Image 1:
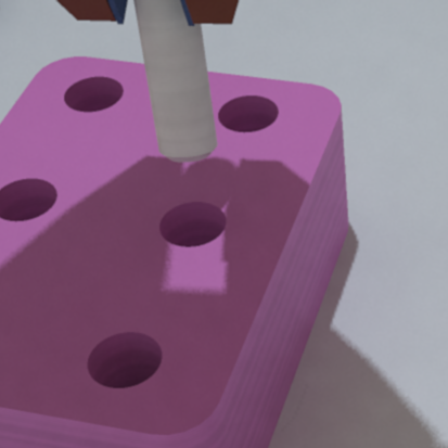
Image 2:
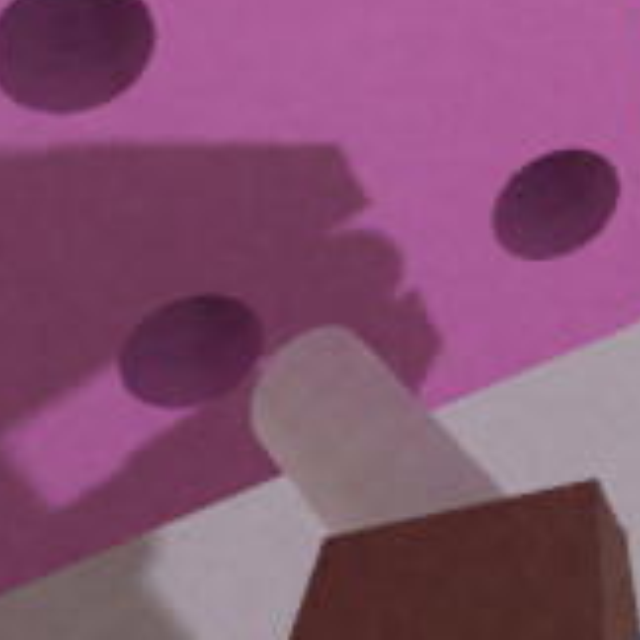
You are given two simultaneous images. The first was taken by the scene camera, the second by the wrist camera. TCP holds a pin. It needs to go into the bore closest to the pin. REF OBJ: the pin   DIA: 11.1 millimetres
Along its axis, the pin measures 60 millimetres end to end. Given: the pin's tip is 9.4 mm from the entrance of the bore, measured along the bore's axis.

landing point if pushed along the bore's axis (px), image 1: (197, 193)
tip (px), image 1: (189, 154)
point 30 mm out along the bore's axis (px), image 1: (163, 90)
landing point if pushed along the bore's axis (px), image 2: (280, 298)
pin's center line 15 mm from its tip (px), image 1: (177, 75)
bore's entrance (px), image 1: (192, 224)
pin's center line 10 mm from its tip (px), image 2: (361, 448)

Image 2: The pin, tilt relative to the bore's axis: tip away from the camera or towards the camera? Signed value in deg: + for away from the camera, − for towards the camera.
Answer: 7

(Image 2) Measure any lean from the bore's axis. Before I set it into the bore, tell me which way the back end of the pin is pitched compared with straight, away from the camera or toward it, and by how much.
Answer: Toward the camera by 7°

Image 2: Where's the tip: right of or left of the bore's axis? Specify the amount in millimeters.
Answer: 8.4 mm right

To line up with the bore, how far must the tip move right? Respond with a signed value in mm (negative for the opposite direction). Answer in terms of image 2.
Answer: -8.4

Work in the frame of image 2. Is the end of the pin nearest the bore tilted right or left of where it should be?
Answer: left

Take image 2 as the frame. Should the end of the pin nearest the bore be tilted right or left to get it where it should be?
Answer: right

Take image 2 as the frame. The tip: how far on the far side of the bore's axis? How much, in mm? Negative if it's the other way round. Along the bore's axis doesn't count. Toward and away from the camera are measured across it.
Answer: -2.9

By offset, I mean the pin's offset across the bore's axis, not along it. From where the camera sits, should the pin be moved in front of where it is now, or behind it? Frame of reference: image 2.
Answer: behind
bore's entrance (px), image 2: (192, 352)
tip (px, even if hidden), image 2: (302, 379)

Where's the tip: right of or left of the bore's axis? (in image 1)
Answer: right

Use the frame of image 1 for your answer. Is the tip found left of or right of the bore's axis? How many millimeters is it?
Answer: 2.1 mm right
